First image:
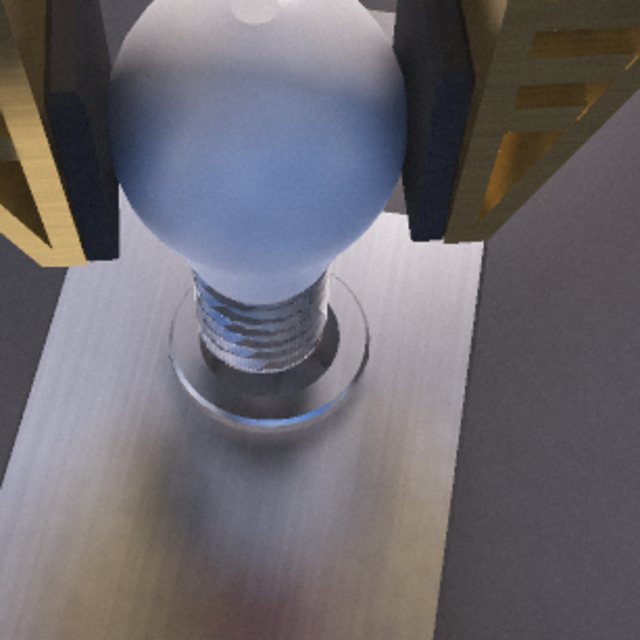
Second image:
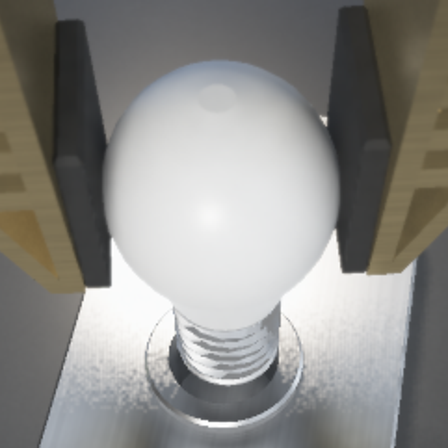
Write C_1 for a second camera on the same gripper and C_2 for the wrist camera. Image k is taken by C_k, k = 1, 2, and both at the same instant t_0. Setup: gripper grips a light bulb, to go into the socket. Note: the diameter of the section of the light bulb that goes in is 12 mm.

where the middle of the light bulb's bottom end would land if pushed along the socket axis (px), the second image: (229, 354)
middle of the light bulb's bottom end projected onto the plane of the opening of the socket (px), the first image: (262, 335)
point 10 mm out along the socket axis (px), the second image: (221, 306)
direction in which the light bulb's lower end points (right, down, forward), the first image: [-0.01, 0.40, 0.92]
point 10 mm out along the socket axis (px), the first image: (268, 272)
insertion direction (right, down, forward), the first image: [-0.01, 0.40, 0.92]
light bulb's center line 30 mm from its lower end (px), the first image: (256, 78)
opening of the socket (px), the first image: (269, 334)
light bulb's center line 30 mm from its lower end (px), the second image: (219, 155)

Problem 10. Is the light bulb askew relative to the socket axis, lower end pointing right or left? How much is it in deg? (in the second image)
0°
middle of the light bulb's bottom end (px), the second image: (228, 343)

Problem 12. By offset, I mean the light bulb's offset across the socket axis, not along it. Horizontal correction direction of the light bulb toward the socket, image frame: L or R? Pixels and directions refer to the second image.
L

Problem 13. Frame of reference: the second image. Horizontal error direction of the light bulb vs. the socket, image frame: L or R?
R
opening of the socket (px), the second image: (223, 354)
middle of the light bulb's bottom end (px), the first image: (262, 321)
